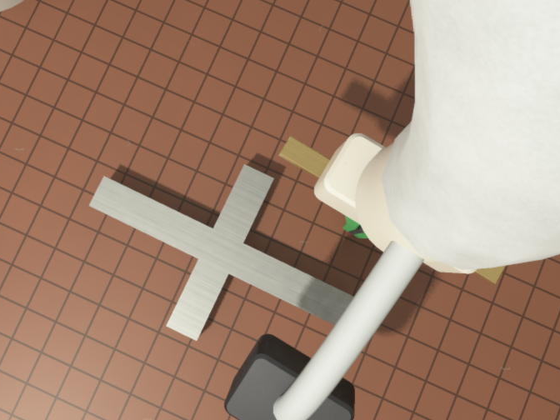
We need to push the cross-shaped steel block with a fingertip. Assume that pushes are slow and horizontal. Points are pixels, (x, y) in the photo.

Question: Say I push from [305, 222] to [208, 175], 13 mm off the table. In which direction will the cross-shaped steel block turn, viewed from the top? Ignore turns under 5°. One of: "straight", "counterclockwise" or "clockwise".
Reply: counterclockwise
